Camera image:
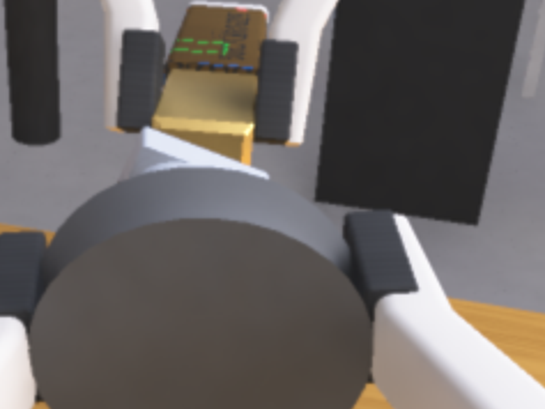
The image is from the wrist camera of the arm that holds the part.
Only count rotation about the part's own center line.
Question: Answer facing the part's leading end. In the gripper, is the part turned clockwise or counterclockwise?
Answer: counterclockwise
